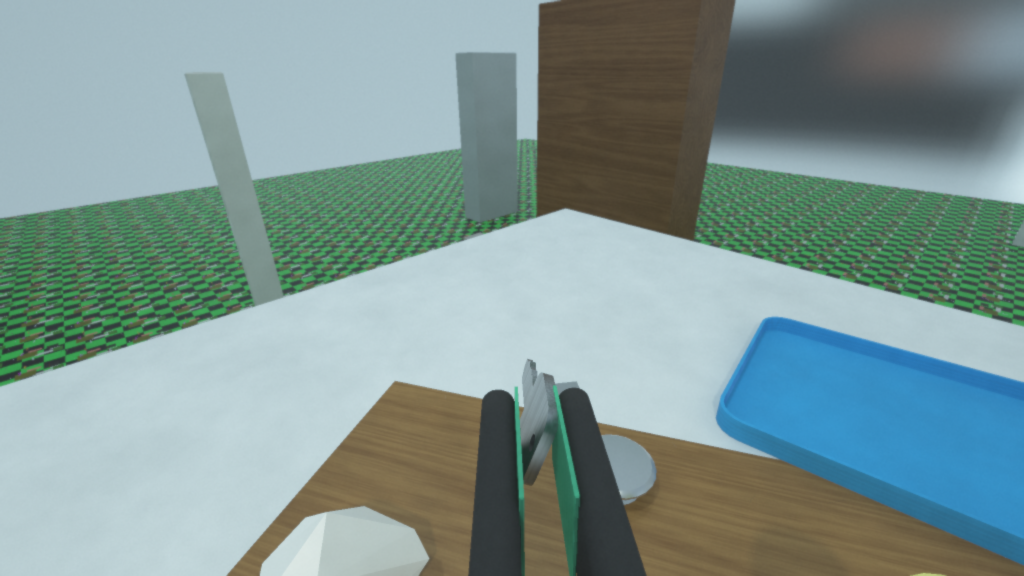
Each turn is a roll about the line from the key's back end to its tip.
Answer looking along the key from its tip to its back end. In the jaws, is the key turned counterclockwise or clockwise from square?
Counterclockwise
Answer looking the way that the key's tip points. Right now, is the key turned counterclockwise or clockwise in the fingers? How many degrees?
20° clockwise
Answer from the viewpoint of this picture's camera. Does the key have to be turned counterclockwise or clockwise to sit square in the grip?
Counterclockwise
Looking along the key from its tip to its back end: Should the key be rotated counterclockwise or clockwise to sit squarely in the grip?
Clockwise
